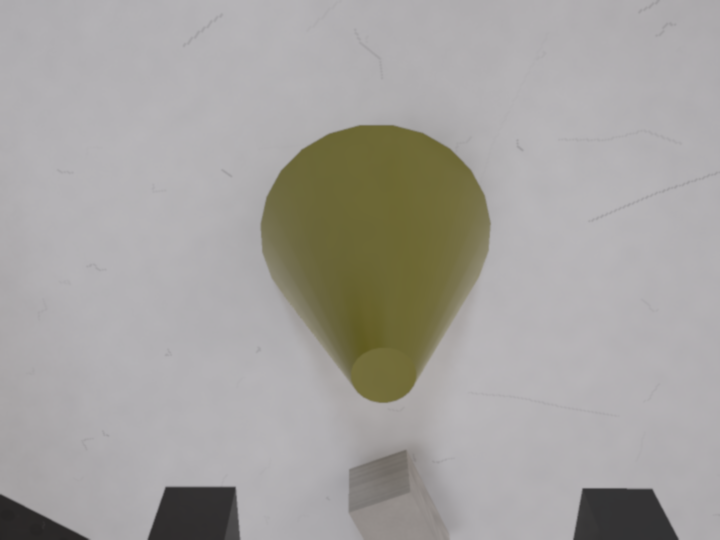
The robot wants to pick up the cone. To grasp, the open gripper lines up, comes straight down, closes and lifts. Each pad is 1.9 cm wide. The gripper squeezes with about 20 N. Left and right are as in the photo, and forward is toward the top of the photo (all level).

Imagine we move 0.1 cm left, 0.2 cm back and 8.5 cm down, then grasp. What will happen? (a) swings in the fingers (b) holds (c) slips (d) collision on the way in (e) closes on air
b

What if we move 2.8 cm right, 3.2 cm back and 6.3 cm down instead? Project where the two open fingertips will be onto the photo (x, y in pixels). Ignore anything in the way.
(396, 436) and (598, 437)

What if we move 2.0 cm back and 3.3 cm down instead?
(271, 482) and (516, 483)

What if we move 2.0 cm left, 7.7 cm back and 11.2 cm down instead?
(246, 449) and (395, 450)

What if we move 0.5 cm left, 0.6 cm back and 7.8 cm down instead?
(266, 316) and (466, 317)

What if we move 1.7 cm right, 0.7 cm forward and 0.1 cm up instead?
(353, 499) and (695, 500)
